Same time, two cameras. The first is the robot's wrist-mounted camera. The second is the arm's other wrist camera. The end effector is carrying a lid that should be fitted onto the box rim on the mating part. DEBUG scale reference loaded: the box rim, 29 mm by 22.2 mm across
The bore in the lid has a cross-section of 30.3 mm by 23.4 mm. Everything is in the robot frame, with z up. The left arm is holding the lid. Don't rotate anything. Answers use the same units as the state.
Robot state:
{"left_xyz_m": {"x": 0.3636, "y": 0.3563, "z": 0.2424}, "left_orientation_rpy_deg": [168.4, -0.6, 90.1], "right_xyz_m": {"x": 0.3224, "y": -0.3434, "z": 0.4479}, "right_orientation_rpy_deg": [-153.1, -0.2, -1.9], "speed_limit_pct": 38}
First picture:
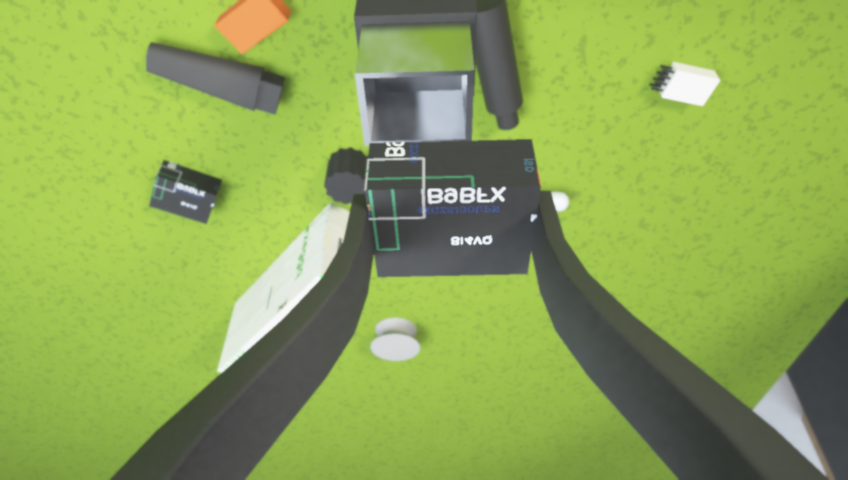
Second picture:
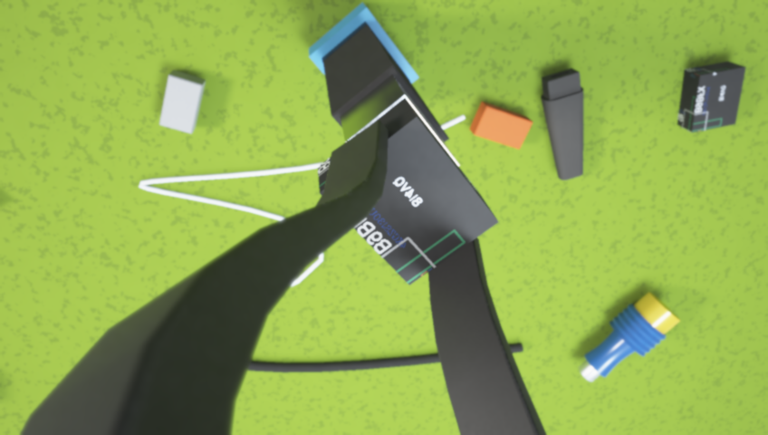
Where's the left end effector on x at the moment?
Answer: 0.3636 m

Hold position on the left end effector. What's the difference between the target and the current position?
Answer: {"x": 0.0000, "y": 0.0000, "z": 0.0000}
